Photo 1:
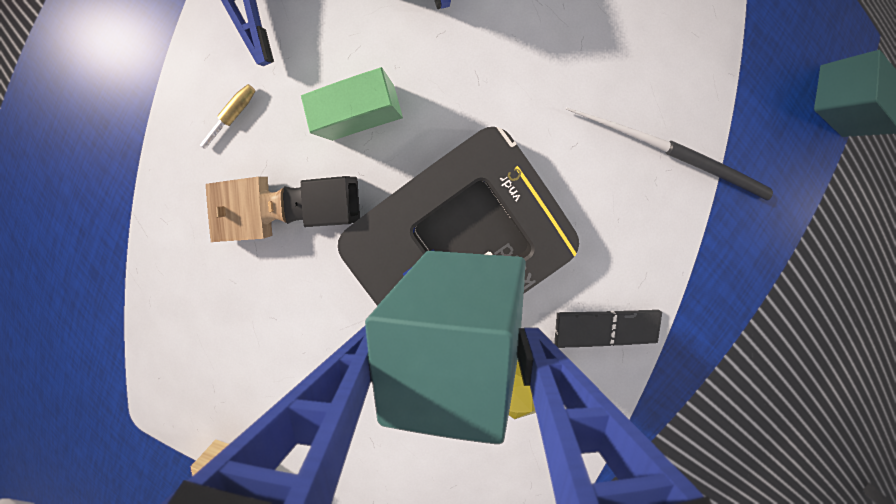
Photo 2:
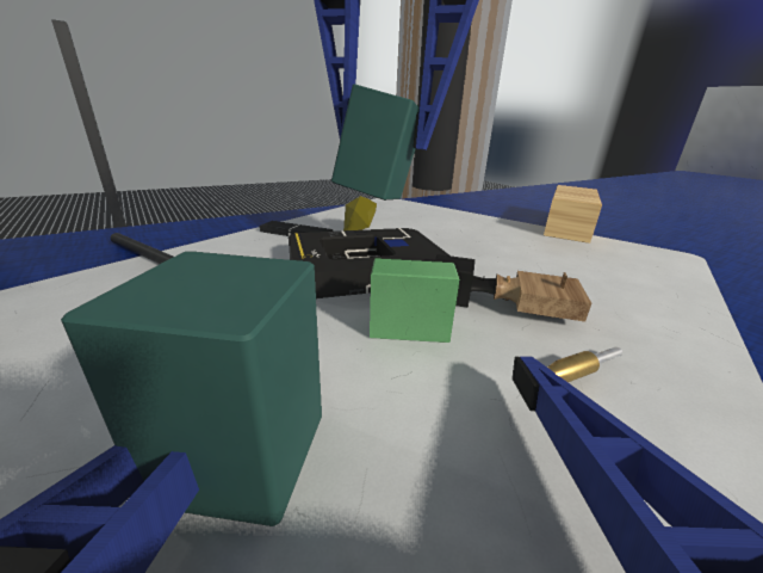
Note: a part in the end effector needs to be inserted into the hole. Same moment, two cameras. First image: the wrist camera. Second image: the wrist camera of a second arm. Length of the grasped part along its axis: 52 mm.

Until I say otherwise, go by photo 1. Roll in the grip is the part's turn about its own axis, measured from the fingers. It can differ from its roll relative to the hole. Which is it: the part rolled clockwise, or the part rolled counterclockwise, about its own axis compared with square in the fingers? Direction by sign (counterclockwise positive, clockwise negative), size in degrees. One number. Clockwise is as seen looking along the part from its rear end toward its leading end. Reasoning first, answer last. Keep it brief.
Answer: Across its leading end, its midline runs from (427,296) to (521,303)
Square in the fingers, that would run from (427,295) to (520,304)
So it's rolled about 1° counterclockwise
Answer: 1

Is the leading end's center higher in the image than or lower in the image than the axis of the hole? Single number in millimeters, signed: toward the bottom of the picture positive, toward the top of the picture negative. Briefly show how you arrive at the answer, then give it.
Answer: Leading end at (473,300), hole at (472,240)
Gap along the axis ≈ 29.6 mm
Pushed straight in, it lands at (471,280)
Its miss has a component of 40.2 px toward the bottom of the picture
Scale that way ≈ 2.35 px/mm
Offset = 40.2 / 2.35 = 17.1 mm
Answer: 17.1

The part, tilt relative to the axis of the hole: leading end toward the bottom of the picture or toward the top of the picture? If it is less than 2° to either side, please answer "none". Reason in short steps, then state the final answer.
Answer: Leading end at (473,300)
50 mm back along its center line: (438,383)
If it were straight, that would be at (479,358)
The difference has a component of 29.0 px toward the bottom of the picture
At about 3.71 px/mm, that's 29.0 / 3.71 = 7.8 mm
Its rear end leans asin(7.8 / 50) = 9° that way, so its leading end points toward the top of the picture
Answer: up

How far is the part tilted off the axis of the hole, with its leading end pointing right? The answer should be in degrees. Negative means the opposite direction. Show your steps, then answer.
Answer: Leading end at (473,300)
50 mm back along its center line: (438,383)
If it were straight, that would be at (479,358)
The difference has a component of 41.5 px left
At about 4.19 px/mm, that's 41.5 / 4.19 = 9.9 mm
Its rear end leans asin(9.9 / 50) = 11° that way, so its leading end points right
Answer: 11
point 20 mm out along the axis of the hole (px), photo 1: (474,247)
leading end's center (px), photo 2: (367,191)
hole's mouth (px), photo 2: (356,245)
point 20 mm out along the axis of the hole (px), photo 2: (356,212)
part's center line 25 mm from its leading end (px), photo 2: (378,148)
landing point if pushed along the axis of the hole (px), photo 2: (366,237)

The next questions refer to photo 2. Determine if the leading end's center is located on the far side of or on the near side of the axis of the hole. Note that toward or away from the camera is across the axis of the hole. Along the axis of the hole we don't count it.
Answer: far side

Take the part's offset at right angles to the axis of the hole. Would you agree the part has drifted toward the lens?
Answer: No
